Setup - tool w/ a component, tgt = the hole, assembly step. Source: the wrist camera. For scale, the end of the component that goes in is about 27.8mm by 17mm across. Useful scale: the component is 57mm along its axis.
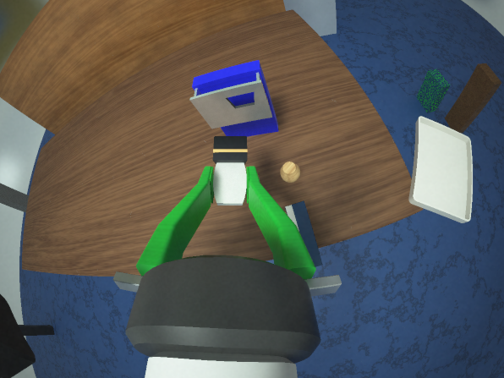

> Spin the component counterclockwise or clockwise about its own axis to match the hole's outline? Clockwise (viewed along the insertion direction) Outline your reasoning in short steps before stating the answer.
Across its tip, its midline runs from [216, 141] to [245, 141]
Matched to the hole, that would run from [217, 143] to [244, 138]
So it's rolled about 18° clockwise
Answer: Counterclockwise
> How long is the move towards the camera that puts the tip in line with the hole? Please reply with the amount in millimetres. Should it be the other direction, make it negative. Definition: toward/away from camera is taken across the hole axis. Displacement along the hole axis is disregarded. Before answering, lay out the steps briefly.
Tip at [230, 140], hole at [242, 100]
Gap along the axis ≈ 55.1 mm
Pushed straight in, it lands at [231, 96]
Its miss has a component of 4.8 px towards the camera
Scale that way ≈ 0.65 px/mm
Offset = 4.8 / 0.65 = 7.4 mm
Answer: -7.4
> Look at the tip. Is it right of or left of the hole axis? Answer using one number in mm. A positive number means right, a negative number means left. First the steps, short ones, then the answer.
Tip at [230, 140], hole at [242, 100]
Gap along the axis ≈ 55.1 mm
Pushed straight in, it lands at [231, 96]
Its miss has a component of 10.5 px left
Scale that way ≈ 0.96 px/mm
Offset = 10.5 / 0.96 = 10.9 mm
Answer: -10.9
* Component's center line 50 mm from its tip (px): [229, 195]
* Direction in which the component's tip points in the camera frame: [0.00, -0.92, 0.38]
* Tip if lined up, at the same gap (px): [242, 145]
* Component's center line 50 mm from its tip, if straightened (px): [229, 195]
